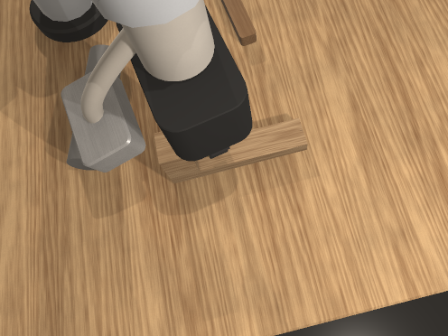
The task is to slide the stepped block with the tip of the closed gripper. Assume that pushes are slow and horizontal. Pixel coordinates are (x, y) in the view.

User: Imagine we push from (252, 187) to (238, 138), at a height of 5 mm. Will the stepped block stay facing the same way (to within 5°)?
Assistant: No.
